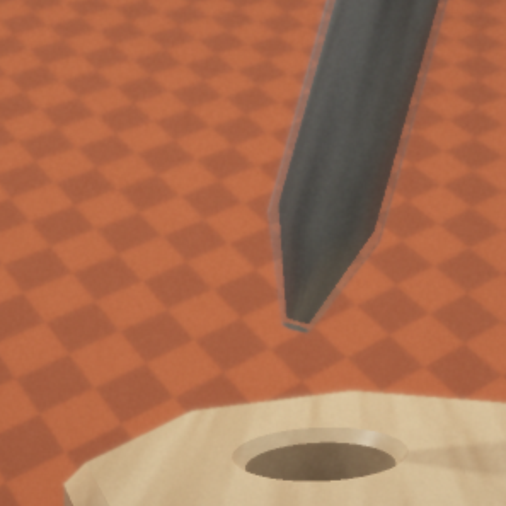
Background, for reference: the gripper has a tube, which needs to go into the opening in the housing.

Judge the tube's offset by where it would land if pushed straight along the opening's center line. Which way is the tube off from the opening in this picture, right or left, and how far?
Left, 2.1 mm
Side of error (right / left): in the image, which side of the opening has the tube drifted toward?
Left
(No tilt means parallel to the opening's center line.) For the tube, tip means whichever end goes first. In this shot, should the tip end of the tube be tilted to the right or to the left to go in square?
It should be tilted to the right.
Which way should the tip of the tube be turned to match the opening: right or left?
Right
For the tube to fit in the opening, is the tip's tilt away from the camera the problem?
Yes
